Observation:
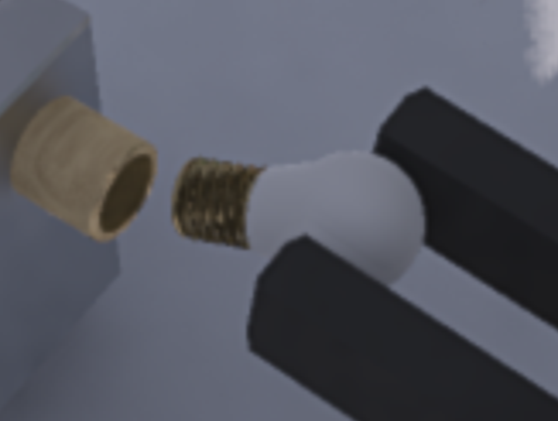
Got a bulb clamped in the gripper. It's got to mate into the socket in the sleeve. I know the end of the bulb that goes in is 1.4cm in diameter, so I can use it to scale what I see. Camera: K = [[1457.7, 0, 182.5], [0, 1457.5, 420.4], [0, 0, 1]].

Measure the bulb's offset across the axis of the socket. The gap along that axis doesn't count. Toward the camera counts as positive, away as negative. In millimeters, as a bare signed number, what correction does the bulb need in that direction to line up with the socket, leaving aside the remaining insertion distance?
-4.6

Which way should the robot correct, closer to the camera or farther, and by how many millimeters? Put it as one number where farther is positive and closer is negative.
+4.6 mm

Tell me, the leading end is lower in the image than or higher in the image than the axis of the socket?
Higher

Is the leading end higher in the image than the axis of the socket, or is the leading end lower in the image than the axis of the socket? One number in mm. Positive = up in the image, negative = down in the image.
4.8

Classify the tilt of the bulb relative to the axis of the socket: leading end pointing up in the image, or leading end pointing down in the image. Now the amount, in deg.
Down, 18°

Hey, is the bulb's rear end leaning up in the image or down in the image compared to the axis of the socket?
Up

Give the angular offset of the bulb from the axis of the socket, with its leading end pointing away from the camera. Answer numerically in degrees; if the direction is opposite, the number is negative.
8

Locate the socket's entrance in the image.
[126, 193]

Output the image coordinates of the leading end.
[189, 197]

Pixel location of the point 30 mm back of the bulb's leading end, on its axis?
[358, 226]

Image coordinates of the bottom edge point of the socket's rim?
[104, 232]

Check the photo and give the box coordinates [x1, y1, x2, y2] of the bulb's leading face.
[169, 156, 208, 237]

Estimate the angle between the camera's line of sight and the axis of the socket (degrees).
67°

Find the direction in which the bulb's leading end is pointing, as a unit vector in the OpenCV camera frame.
[-0.88, -0.22, 0.43]

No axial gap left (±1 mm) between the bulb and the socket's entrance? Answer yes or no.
No

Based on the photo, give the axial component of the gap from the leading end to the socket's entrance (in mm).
12.0 mm

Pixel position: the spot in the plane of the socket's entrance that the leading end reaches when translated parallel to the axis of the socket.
[131, 163]
